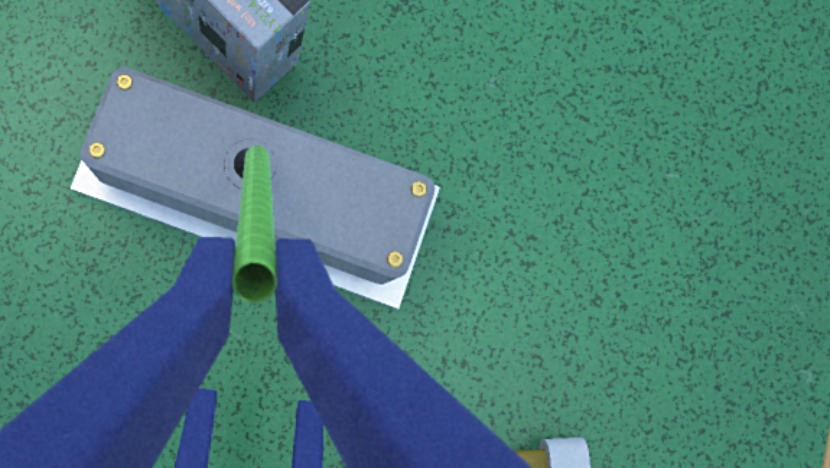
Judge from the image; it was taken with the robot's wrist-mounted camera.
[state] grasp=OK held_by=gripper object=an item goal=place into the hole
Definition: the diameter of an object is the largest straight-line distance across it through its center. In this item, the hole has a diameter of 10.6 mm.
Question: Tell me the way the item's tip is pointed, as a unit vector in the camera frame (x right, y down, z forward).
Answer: [-0.01, -0.21, 0.98]
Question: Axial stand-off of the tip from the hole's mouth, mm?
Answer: Can't tell exactly from nearly end-on: roughly 0 to 18 mm. A look from the side would help.
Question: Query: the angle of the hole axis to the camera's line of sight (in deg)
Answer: 11°
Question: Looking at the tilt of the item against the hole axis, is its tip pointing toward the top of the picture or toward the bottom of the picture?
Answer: Up
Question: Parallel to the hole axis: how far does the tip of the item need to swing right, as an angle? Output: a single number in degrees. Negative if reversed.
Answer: -1
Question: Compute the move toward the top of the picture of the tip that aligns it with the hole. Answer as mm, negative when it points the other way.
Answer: 0.5
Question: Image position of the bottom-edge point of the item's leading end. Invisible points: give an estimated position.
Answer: (257, 170)
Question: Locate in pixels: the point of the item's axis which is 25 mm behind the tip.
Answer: (257, 172)
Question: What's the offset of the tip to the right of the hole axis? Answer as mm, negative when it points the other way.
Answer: 2.0
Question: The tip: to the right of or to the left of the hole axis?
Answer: Right
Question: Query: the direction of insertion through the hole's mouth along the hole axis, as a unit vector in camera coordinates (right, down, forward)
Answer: [-0.03, 0.15, 0.99]
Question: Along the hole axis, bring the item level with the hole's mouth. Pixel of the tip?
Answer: (256, 165)
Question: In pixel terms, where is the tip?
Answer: (257, 157)
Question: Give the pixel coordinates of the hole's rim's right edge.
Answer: (266, 164)
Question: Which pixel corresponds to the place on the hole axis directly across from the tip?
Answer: (250, 156)
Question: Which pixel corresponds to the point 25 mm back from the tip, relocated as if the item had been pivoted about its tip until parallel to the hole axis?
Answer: (259, 139)
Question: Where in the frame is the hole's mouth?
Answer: (250, 164)
